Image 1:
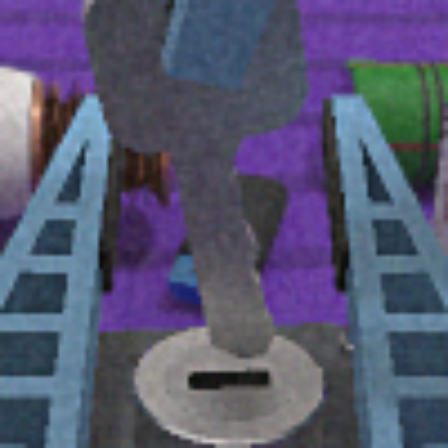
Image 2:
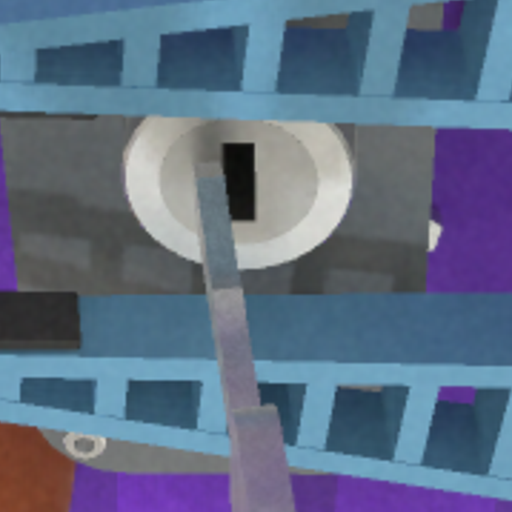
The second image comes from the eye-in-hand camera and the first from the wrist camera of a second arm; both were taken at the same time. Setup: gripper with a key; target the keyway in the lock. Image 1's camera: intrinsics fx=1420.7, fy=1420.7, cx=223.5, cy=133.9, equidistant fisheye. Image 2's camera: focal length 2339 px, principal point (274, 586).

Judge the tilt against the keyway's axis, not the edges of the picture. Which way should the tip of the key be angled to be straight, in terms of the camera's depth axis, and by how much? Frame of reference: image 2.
Away from the camera, 11°
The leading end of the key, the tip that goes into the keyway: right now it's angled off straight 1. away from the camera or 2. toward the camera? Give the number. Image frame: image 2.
2
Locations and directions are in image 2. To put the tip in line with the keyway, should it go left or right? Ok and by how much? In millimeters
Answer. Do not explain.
3 mm right
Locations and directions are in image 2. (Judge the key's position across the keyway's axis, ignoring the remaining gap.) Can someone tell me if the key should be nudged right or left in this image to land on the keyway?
It should be nudged right.
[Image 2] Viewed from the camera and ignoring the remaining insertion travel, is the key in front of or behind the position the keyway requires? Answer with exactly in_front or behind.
in_front
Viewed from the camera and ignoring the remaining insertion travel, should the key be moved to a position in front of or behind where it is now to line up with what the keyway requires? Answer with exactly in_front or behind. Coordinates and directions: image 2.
behind
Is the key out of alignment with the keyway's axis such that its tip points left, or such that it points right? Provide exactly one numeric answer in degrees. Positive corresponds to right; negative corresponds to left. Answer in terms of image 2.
-9
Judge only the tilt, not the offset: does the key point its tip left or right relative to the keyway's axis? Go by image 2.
Left
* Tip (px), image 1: (251, 348)
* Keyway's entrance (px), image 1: (229, 380)
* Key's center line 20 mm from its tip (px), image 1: (226, 212)
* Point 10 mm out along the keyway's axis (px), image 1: (233, 304)
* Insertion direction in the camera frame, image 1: [-0.04, 0.89, 0.46]
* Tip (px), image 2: (206, 172)
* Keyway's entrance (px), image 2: (238, 182)
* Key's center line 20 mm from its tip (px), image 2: (235, 352)
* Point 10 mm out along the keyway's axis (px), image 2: (236, 254)
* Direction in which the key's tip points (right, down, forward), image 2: [-0.14, -0.85, 0.50]
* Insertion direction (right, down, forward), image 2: [0.01, -0.75, 0.67]
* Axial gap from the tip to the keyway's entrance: 2 mm
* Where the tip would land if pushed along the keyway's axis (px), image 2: (206, 158)
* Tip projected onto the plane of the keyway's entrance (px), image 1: (251, 363)
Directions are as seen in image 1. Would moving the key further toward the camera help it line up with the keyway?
Yes
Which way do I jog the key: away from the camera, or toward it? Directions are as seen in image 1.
toward
